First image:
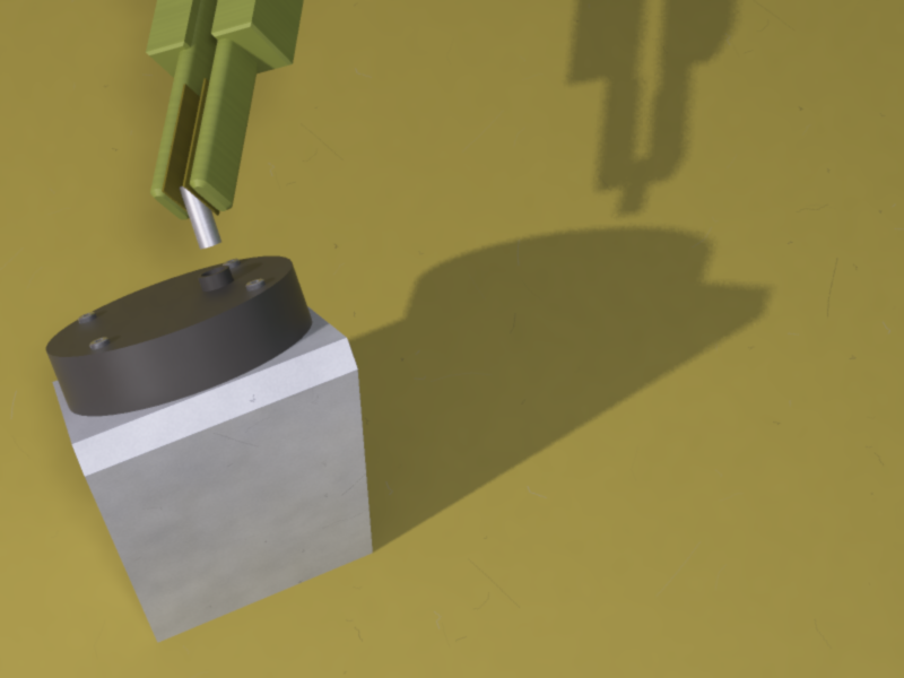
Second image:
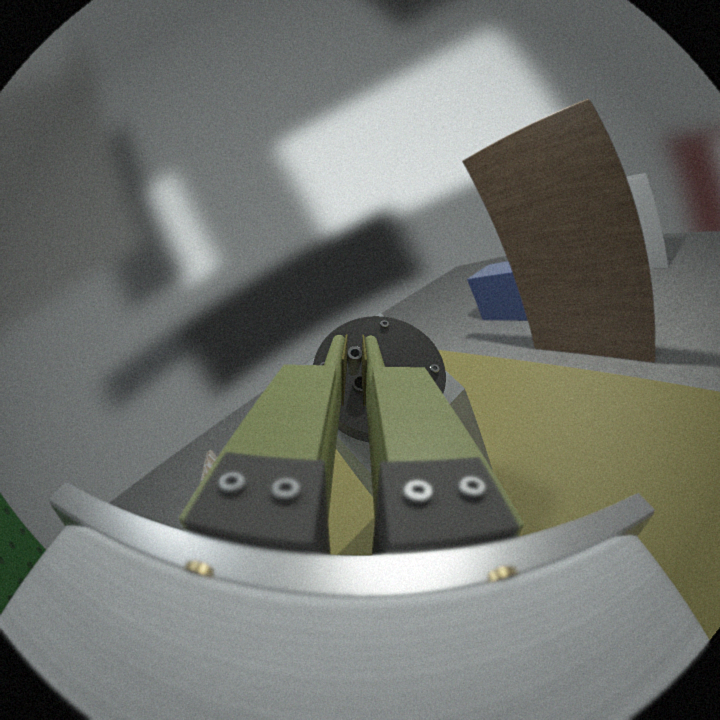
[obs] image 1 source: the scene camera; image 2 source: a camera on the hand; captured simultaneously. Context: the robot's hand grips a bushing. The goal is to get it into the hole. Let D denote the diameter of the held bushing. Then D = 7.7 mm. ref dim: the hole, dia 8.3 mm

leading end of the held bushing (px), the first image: (211, 245)
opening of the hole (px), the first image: (213, 271)
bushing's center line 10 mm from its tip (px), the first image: (201, 216)
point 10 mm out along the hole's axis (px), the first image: (203, 244)
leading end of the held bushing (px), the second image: (352, 369)
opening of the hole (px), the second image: (361, 382)
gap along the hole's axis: 9.7 mm
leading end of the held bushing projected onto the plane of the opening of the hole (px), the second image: (352, 377)
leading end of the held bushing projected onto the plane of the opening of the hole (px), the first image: (220, 272)

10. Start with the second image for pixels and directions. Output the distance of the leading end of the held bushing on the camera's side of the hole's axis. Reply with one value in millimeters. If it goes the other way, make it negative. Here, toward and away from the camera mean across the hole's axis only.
-3.1

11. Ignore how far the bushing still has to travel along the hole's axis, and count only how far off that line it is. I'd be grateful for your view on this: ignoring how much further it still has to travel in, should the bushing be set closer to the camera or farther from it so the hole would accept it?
closer

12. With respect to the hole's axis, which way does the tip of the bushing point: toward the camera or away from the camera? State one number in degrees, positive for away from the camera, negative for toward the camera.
6

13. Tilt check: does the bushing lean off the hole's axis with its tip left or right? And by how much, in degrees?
3 degrees left

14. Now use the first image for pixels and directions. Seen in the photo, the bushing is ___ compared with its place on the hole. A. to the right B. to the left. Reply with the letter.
A

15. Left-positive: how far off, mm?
-2.3 mm
